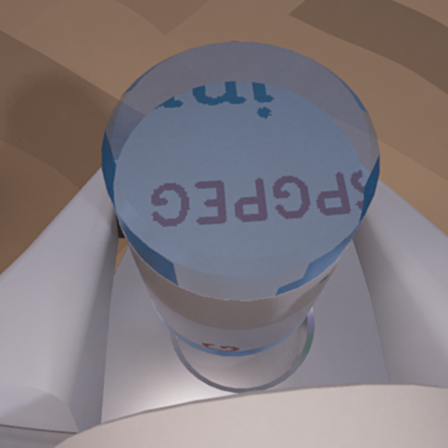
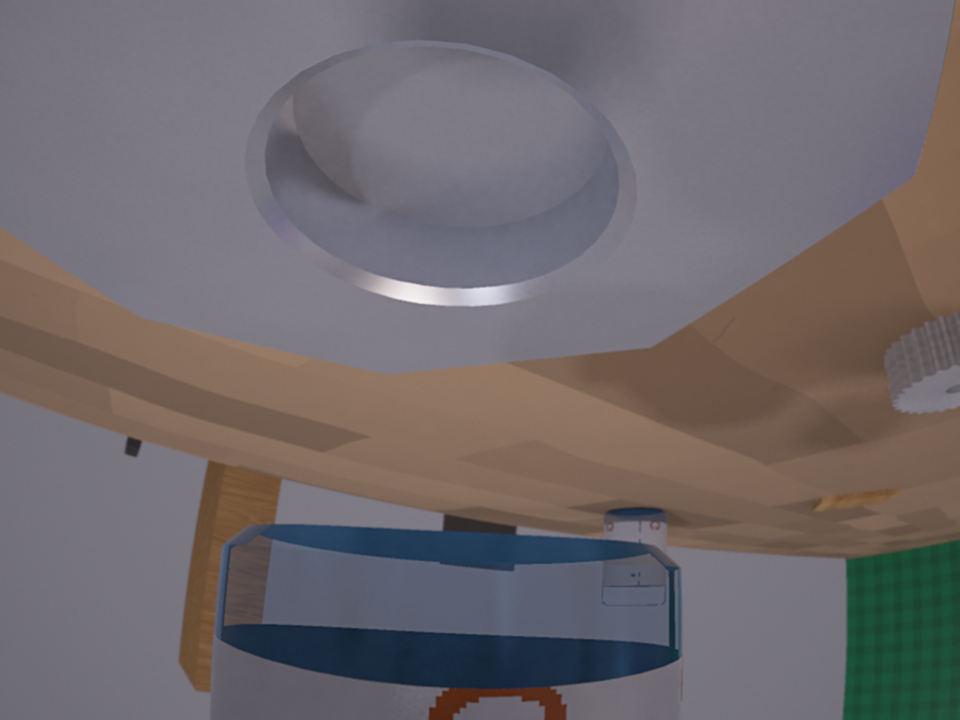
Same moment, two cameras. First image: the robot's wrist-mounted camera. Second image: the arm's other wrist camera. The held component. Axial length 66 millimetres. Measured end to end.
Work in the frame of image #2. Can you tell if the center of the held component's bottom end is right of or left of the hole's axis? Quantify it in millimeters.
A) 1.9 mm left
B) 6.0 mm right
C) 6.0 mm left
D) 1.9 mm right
B
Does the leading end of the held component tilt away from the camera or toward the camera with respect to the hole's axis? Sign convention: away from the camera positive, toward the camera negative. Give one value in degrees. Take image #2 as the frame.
0
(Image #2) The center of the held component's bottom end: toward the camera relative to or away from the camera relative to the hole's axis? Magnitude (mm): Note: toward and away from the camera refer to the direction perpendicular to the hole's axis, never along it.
away, 2.1 mm
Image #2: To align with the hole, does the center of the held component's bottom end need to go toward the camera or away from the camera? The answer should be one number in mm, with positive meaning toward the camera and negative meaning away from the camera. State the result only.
2.1
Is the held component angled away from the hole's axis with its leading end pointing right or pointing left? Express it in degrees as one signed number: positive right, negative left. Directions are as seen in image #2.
-2
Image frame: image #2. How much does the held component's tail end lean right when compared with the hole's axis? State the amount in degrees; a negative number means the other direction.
2
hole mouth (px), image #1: [242, 321]
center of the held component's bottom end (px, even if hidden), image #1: [232, 276]
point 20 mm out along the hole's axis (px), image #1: [248, 306]
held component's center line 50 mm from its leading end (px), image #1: [239, 185]
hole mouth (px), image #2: [436, 207]
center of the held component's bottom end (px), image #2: [452, 552]
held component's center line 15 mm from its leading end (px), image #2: [445, 698]
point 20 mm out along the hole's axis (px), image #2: [414, 351]
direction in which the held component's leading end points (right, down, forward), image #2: [0.04, -0.91, 0.41]
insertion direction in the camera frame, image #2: [0.07, -0.91, 0.41]
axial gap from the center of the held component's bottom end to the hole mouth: 40.5 mm
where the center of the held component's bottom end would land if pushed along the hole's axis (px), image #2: [481, 223]
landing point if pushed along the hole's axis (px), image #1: [225, 315]
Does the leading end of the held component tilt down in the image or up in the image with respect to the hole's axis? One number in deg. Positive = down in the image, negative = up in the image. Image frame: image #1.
0
